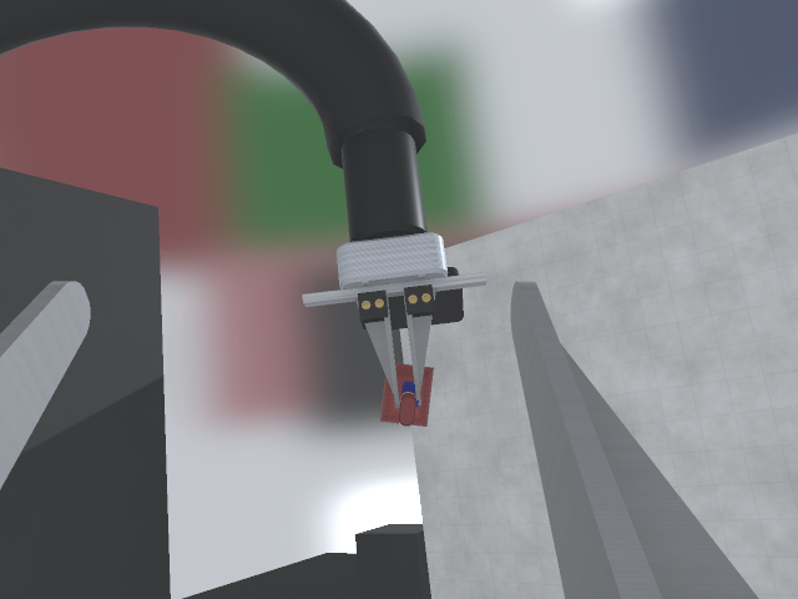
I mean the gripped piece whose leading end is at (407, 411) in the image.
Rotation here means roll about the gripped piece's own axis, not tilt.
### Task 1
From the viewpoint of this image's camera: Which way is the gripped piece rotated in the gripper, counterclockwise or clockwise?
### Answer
Clockwise
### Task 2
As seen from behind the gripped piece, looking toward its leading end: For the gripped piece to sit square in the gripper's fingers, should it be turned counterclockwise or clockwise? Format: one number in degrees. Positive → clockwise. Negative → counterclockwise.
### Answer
14
